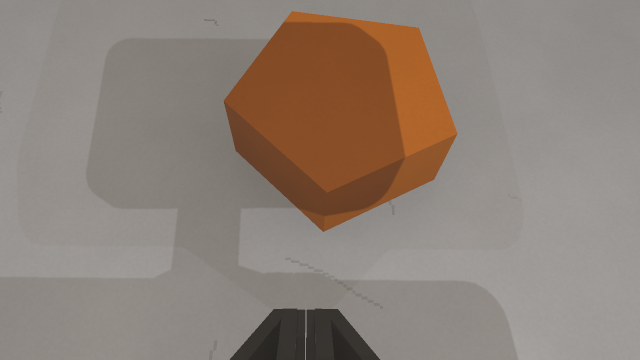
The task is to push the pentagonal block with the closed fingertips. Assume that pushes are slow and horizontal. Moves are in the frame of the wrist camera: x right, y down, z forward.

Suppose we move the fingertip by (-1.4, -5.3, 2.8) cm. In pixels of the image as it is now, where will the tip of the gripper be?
(253, 89)

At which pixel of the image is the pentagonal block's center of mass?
(340, 114)

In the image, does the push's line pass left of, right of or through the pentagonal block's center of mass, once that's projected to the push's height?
Left of it

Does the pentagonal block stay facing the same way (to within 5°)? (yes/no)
no

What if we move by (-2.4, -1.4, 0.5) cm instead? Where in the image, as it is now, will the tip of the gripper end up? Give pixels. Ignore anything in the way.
(183, 263)

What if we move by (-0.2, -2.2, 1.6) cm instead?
(298, 215)
